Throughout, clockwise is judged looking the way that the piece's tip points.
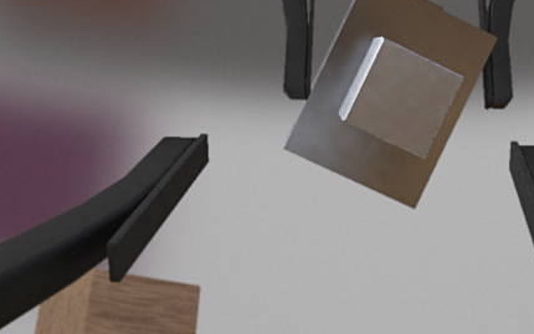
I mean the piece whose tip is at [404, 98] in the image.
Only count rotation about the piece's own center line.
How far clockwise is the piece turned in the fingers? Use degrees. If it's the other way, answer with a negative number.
-23
